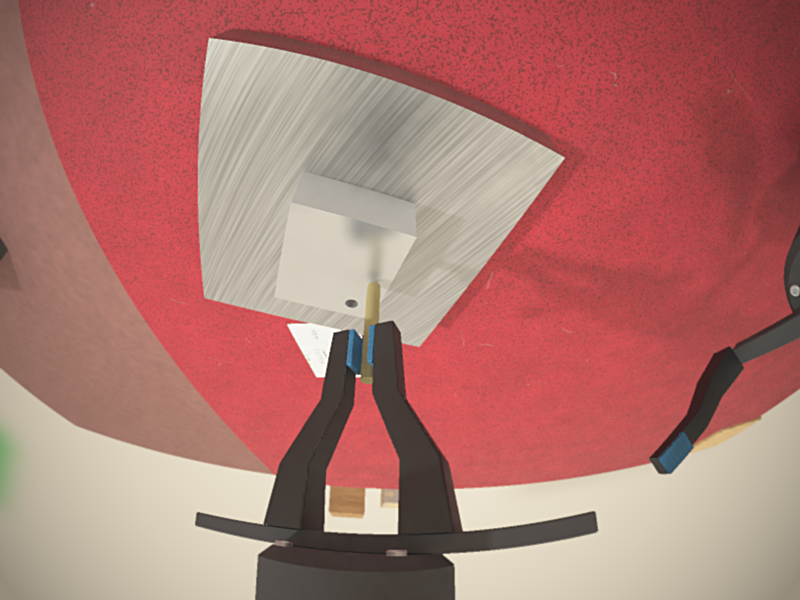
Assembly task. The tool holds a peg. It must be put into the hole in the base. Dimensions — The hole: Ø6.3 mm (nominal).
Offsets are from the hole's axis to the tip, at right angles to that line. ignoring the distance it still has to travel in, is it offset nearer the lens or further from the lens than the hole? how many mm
nearer the lens, 17.2 mm
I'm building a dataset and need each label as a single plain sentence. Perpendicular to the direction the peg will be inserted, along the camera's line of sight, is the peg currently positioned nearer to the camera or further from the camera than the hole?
It is positioned nearer to the camera.
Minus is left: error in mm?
9.4 mm
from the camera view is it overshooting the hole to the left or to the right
to the right
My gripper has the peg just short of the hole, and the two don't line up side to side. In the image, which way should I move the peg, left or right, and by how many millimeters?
Left, 9.4 mm
